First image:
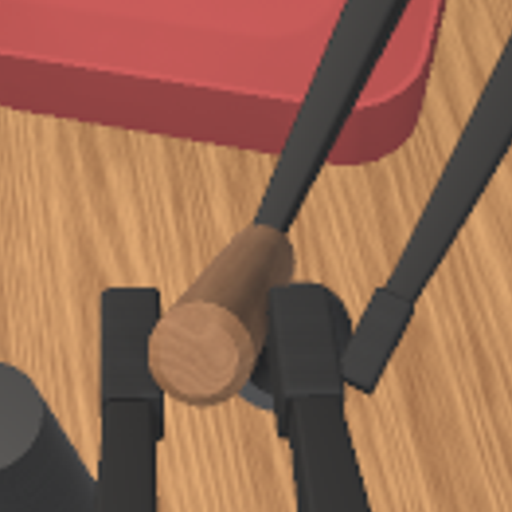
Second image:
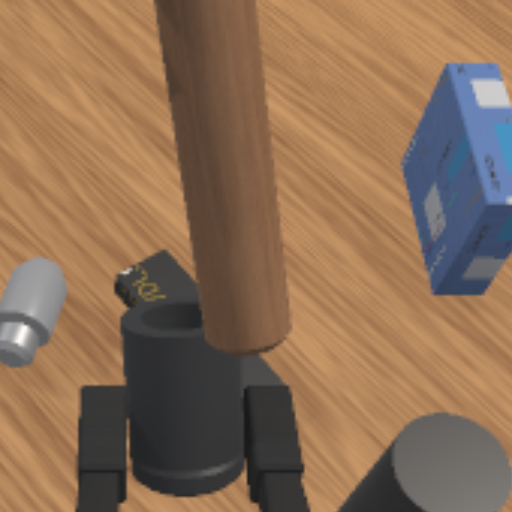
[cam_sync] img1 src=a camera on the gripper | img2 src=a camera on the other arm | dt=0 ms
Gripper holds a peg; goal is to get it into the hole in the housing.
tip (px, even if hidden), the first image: [260, 259]
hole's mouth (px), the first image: [276, 358]
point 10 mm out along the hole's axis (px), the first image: [263, 372]
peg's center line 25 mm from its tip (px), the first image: [244, 285]
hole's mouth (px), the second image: [180, 316]
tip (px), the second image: [249, 342]
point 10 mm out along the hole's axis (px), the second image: [177, 250]
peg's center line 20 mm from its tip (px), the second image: [230, 198]
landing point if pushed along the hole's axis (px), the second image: [249, 346]
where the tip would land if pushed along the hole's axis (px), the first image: [261, 259]
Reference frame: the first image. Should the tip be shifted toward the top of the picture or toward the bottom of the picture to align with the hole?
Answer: down
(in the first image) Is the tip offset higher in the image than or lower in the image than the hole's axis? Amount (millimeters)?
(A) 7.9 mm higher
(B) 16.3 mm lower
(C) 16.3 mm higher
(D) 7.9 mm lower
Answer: C
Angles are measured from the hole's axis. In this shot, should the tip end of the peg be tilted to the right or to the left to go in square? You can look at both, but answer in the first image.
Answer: It should be tilted to the right.
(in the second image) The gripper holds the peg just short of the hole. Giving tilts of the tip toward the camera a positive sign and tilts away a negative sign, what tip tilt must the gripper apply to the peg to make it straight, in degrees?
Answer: +3°
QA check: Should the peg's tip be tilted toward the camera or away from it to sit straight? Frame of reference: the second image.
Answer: The tip should be tilted 3° toward the camera.
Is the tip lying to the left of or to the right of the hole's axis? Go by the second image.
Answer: right
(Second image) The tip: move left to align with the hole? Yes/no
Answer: yes
